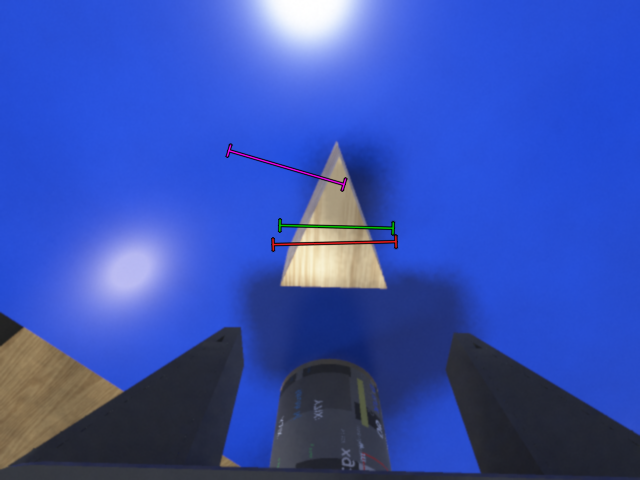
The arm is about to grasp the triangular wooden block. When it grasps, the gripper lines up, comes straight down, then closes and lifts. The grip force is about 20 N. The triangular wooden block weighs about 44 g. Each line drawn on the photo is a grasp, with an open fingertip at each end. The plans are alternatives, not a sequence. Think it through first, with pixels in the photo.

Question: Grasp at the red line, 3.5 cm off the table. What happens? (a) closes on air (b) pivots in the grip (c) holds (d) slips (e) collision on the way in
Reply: Open fingertips: (273, 244) and (395, 241)
Way in: clear.
The fingers overlap it by 0.6 cm from their tips.
Width at the pads: 4.1 cm
Once gripped, the pads press on it about 20° from head-on.
Weight: about 44 g
Center of mass: (334, 231), 0.1 cm horizontally from the middle of where it's gripped
The pads can hold that.
Answer: c

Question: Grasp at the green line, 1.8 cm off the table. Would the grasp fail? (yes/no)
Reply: Open fingertips: (279, 225) and (393, 228)
Way in: clear.
The fingers overlap it by 2.3 cm from their tips.
Width at the pads: 4.2 cm
Once gripped, the pads press on it about 20° from head-on.
Weight: about 44 g
Center of mass: (334, 231), 0.2 cm horizontally from the middle of where it's gripped
The pads can hold that.
Answer: no
